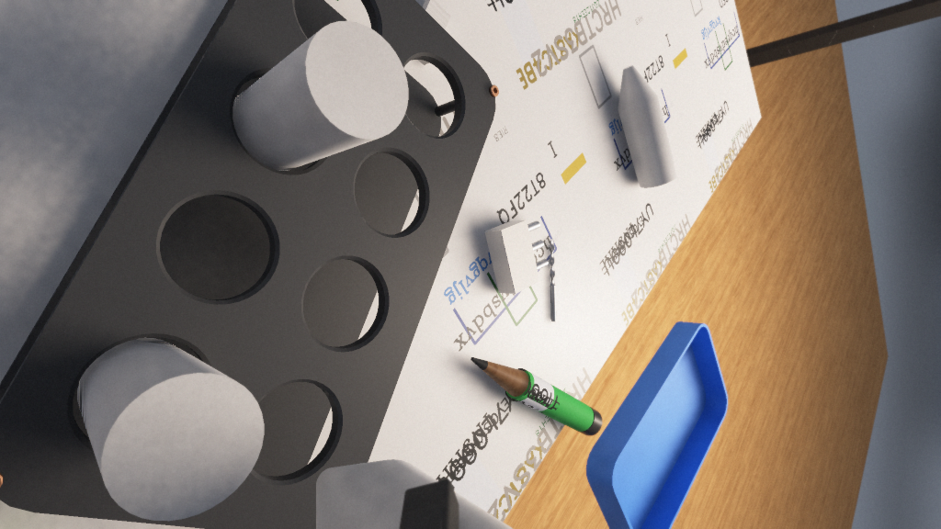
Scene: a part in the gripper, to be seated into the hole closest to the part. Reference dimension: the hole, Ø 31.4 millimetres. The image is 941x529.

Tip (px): [329, 481]
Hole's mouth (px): [295, 431]
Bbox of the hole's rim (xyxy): [244, 382, 339, 481]
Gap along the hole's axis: 37.0 mm
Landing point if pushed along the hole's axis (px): [276, 442]
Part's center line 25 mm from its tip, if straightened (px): [380, 518]

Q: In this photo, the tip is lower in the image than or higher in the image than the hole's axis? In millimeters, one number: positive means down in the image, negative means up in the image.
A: 2.1

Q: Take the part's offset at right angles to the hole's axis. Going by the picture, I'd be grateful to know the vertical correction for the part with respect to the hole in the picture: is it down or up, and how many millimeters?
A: Up, 2.1 mm

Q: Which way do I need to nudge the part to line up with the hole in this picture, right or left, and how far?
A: Right, 6.1 mm

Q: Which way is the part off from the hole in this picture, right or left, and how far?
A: Left, 6.1 mm

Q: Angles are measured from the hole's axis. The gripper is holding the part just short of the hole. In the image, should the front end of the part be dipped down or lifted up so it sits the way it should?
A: down

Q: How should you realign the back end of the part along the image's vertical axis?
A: Tilt it up

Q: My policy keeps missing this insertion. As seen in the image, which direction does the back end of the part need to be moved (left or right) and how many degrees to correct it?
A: Right, 2 degrees
